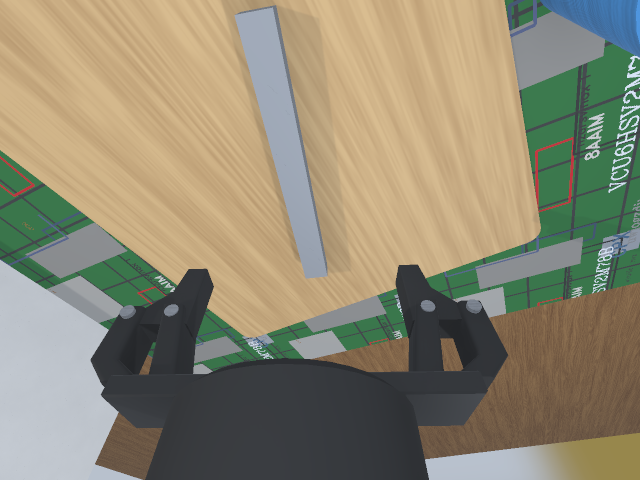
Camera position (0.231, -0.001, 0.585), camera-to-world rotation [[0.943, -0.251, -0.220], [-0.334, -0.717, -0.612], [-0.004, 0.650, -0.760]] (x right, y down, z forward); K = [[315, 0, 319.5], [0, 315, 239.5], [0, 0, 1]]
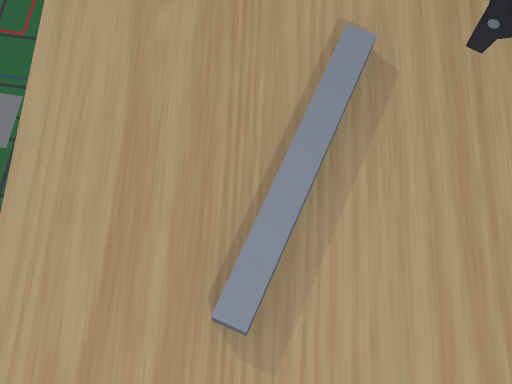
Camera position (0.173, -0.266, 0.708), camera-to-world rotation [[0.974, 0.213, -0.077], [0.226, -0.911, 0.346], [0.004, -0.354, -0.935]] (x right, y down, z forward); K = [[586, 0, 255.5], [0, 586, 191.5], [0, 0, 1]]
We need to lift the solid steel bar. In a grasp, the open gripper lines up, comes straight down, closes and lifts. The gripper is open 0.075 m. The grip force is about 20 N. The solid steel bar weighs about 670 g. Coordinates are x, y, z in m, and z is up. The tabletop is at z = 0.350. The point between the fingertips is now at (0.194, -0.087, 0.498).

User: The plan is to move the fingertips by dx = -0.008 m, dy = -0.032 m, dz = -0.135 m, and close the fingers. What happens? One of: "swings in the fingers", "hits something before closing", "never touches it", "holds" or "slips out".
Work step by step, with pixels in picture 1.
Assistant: Open fingertips: (268, 180) and (362, 178)
Their height above the table: 0.013 m
Way in: clear.
The fingers overlap it by 0.004 m from their tips.
Width at the pads: 0.022 m
Once gripped, the pads press on it head-on.
Weight: about 670 g
Center of mass: (294, 177), 0.000 m horizontally from the middle of where it's gripped
The pads can hold that.
Answer: holds
